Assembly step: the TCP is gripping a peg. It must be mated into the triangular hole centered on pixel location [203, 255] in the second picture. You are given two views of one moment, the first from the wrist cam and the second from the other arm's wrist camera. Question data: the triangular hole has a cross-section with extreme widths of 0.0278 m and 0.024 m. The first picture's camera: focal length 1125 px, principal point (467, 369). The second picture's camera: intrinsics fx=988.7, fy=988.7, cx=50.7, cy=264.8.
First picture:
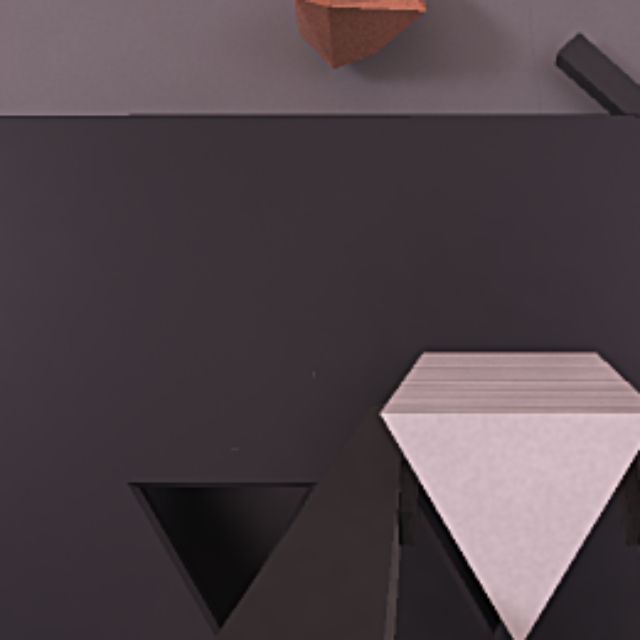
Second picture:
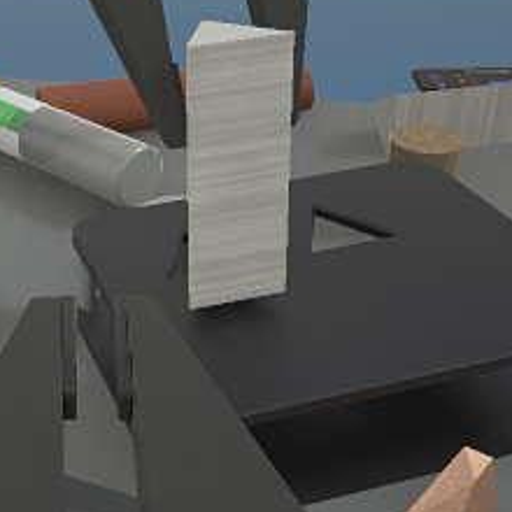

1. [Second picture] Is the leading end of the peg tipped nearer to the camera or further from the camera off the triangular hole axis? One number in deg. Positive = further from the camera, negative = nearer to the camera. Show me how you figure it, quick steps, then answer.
Leading end at (225, 287)
50 mm back along its center line: (226, 110)
If it were straight, that would be at (232, 117)
The difference has a component of 8.2 px further from the camera
At about 1.62 px/mm, that's 8.2 / 1.62 = 5.1 mm
Its back end leans asin(5.1 / 50) = 6° that way, so its leading end points nearer to the camera
So: -6
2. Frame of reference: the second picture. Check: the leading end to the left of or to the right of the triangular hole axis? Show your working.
Leading end at (225, 287), triangular hole at (203, 255)
Gap along the axis ≈ 3.1 mm
Pushed straight in, it lands at (225, 296)
Its miss has a component of 23.3 px to the right
Scale that way ≈ 3.57 px/mm
Offset = 23.3 / 3.57 = 6.5 mm
So: Right
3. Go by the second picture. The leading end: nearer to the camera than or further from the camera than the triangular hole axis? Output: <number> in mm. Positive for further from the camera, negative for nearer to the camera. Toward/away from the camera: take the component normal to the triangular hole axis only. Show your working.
Leading end at (225, 287), triangular hole at (203, 255)
Gap along the axis ≈ 3.1 mm
Pushed straight in, it lands at (225, 296)
Its miss has a component of 40.4 px nearer to the camera
Scale that way ≈ 1.9 px/mm
Offset = 40.4 / 1.9 = 21.3 mm
So: -21.3
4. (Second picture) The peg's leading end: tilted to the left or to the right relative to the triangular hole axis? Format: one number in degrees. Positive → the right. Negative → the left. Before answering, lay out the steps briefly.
Leading end at (225, 287)
50 mm back along its center line: (226, 110)
If it were straight, that would be at (232, 117)
The difference has a component of 5.9 px to the left
At about 4.09 px/mm, that's 5.9 / 4.09 = 1.4 mm
Its back end leans asin(1.4 / 50) = 2° that way, so its leading end points to the right
So: 2
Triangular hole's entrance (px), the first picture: (493, 537)
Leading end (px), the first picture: (509, 401)
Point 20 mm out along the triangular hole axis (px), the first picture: (495, 557)
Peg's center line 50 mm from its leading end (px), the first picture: (515, 457)
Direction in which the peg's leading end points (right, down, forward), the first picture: [0.02, -0.10, 0.99]
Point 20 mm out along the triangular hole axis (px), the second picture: (204, 195)
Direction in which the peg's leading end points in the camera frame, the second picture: [0.07, 0.90, 0.44]
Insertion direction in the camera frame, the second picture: [0.06, 0.85, 0.53]
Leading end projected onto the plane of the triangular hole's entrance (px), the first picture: (509, 401)
